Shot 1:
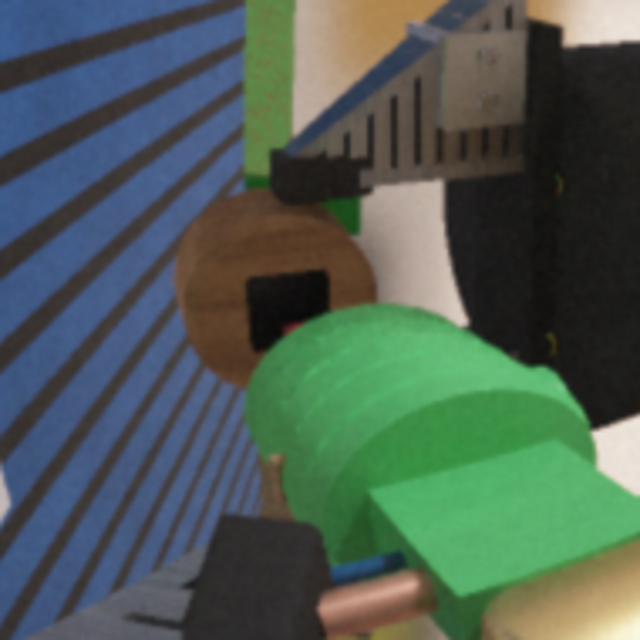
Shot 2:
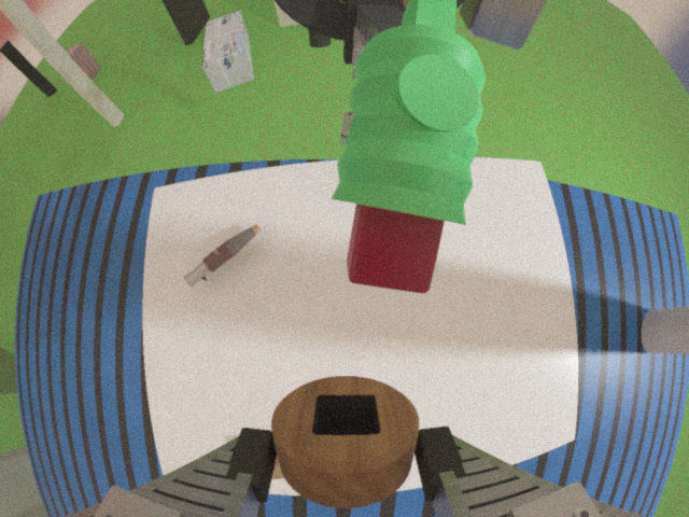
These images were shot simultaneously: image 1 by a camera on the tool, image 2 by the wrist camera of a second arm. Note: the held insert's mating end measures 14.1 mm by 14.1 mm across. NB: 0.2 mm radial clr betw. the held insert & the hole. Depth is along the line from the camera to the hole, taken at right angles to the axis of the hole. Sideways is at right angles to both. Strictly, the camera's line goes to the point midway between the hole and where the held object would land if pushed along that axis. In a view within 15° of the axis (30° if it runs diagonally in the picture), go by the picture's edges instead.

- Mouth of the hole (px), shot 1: (289, 311)
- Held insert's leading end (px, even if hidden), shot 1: (338, 364)
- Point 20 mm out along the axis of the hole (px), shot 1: (320, 367)
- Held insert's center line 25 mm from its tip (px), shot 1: (404, 433)
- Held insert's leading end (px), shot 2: (383, 278)
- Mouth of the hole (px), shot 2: (346, 413)
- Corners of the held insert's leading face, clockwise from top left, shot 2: (347, 264), (408, 274), (427, 294), (349, 283)
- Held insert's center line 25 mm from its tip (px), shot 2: (407, 145)
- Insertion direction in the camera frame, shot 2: [0.00, 0.98, 0.19]
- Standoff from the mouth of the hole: 32.0 mm
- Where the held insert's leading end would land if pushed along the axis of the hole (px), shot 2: (377, 412)
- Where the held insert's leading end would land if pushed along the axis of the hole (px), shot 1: (285, 273)
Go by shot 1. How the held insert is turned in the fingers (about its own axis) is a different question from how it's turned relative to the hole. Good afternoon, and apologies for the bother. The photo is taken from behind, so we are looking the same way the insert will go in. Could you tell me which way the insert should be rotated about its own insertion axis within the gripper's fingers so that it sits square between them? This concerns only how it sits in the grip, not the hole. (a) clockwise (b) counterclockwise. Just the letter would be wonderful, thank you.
a
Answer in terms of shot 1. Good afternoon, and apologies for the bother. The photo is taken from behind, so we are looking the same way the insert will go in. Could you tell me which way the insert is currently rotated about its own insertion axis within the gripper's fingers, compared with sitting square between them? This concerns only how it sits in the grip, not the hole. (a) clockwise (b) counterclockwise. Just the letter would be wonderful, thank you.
b
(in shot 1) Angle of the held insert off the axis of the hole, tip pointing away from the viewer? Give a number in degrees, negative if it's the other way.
9
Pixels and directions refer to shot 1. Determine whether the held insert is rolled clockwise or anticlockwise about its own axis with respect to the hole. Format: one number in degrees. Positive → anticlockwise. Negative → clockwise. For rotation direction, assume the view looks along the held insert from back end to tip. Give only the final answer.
1
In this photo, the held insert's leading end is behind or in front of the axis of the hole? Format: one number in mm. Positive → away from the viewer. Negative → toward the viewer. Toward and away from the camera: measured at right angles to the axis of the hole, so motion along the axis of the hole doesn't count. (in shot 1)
-6.7
